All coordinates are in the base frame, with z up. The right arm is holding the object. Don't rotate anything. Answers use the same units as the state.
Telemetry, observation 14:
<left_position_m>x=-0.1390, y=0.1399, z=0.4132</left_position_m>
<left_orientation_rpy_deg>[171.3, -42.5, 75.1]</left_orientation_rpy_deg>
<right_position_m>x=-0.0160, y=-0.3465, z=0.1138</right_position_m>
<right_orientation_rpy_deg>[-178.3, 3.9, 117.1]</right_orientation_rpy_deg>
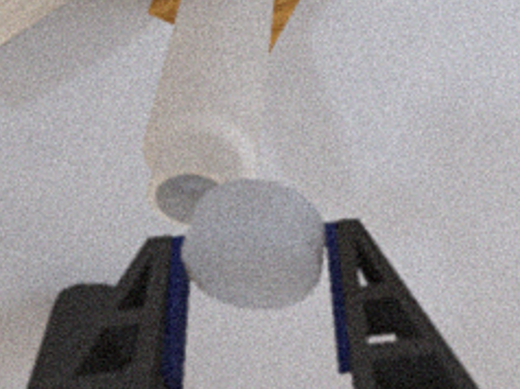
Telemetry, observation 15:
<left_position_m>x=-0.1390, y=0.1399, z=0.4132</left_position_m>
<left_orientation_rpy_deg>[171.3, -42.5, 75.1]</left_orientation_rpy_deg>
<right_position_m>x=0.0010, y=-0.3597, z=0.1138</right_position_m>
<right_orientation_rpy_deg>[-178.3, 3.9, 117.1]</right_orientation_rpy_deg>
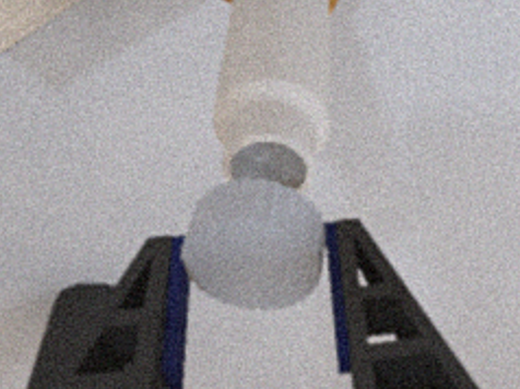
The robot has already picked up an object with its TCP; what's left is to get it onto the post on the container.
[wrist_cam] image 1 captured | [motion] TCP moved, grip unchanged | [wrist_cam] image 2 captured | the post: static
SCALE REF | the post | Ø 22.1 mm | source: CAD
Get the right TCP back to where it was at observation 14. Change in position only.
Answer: x=-0.0170, y=0.0132, z=0.0000
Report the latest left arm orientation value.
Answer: [171.3, -42.5, 75.1]
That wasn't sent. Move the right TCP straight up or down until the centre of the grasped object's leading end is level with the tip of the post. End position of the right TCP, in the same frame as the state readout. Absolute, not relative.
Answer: x=0.0010, y=-0.3597, z=0.0913
